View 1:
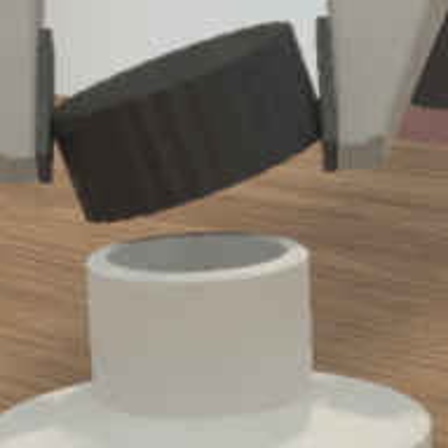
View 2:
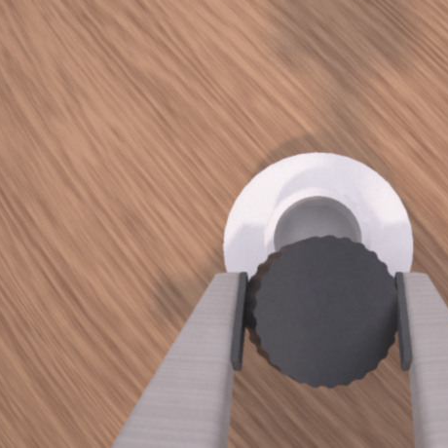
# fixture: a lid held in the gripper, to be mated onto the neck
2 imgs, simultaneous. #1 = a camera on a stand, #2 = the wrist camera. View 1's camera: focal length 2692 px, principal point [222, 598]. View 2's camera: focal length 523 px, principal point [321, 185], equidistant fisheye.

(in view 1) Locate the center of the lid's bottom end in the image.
[206, 173]
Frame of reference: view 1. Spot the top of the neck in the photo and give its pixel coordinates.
[196, 253]
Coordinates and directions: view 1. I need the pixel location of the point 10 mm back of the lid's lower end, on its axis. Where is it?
[178, 97]
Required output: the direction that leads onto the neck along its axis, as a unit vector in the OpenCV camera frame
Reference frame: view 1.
[0.04, 0.94, 0.33]
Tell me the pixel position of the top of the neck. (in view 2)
[317, 239]
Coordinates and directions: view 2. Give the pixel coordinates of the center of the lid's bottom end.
[311, 309]
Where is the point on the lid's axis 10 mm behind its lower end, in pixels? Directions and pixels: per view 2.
[325, 311]
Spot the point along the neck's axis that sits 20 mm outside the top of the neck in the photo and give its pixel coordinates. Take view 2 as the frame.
[317, 231]
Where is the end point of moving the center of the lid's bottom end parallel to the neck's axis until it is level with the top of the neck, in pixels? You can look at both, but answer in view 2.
[312, 308]
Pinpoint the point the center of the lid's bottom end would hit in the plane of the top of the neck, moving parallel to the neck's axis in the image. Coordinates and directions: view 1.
[208, 225]
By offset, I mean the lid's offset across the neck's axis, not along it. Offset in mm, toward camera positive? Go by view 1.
-16.9 mm
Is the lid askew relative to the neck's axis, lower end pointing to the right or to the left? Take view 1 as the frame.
right
